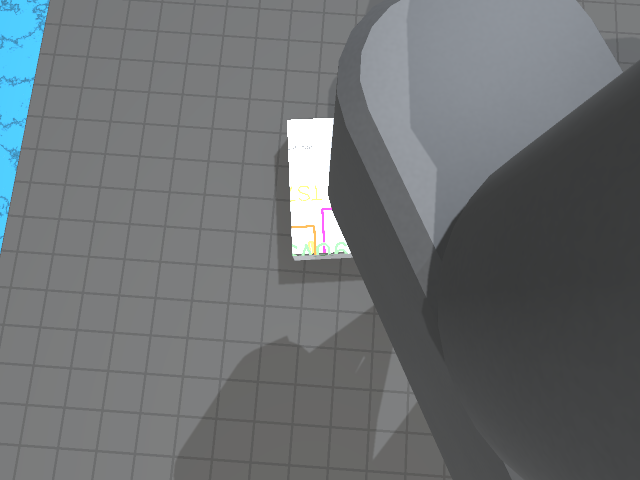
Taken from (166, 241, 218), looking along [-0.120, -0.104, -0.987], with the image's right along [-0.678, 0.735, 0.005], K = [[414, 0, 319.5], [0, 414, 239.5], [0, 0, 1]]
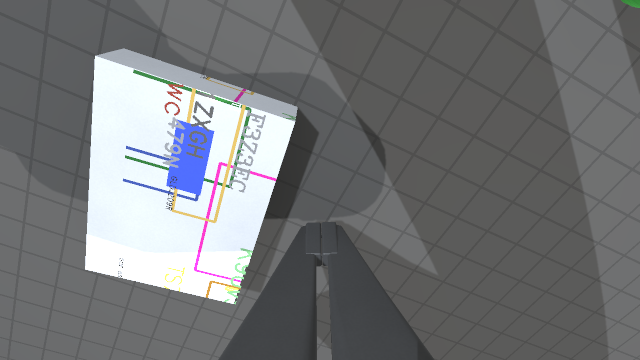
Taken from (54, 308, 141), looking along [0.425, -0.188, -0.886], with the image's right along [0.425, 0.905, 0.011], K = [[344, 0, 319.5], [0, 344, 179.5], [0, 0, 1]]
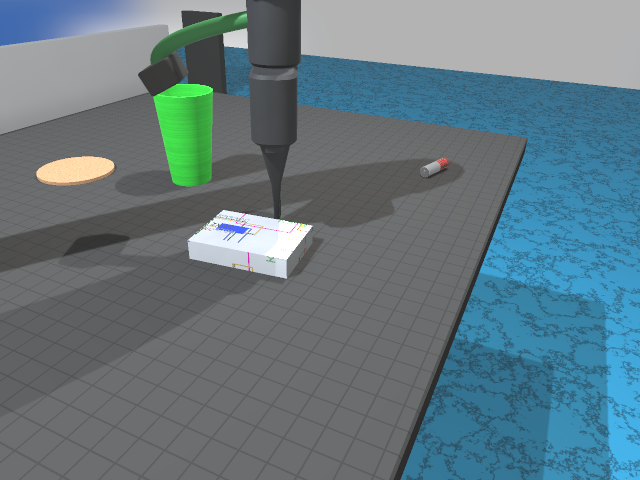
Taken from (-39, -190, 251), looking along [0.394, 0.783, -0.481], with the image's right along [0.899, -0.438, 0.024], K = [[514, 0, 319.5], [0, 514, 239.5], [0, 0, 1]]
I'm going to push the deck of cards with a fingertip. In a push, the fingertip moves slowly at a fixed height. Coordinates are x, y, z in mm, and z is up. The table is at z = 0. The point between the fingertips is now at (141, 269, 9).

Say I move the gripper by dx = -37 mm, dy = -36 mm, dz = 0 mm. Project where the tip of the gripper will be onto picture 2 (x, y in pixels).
(212, 195)

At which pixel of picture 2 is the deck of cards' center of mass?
(186, 191)

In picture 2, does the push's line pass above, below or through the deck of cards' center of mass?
Through it

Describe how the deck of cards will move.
It slides along with almost no turn.

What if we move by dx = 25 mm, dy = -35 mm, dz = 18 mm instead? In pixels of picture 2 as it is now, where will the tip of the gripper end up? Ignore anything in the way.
(277, 317)

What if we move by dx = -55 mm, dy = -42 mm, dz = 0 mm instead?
(176, 166)
